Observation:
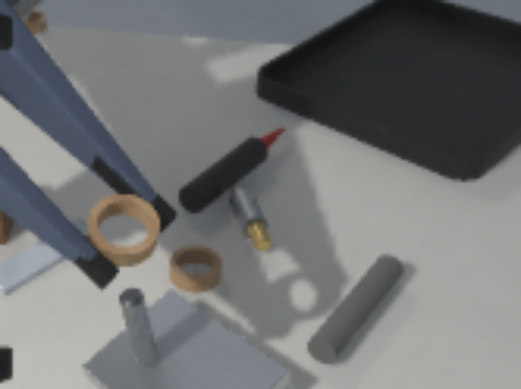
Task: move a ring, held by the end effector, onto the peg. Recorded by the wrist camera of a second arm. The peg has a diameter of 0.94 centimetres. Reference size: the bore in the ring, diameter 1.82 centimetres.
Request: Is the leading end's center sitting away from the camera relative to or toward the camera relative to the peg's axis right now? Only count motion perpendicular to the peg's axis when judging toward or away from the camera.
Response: toward

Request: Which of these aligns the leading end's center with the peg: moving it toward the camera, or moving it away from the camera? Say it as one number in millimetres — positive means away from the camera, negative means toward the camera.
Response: +2.6

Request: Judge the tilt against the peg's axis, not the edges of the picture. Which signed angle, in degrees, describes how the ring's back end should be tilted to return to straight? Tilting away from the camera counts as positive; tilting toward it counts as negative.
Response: +14°

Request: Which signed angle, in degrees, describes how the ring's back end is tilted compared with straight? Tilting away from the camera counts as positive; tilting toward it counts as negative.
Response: -14°

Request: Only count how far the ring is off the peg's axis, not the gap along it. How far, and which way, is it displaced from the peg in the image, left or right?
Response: 2.2 mm right

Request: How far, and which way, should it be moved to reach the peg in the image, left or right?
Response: 2.2 mm left

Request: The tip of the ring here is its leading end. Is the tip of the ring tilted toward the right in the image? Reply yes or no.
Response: no

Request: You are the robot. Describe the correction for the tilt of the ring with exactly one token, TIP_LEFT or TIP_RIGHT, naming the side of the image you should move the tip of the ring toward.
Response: TIP_RIGHT

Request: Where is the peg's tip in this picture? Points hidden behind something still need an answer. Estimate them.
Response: (130, 294)

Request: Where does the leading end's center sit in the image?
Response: (122, 236)

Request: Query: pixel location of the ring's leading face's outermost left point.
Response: (87, 242)

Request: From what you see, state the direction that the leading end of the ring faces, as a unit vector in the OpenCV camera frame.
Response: [-0.02, 0.55, 0.84]

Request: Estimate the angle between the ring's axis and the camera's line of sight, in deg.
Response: 32 degrees

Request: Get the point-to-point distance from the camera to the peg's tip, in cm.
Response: 32.9 cm

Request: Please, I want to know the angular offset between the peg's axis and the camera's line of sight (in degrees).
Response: 40 degrees

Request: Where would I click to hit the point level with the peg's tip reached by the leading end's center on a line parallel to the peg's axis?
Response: (137, 298)
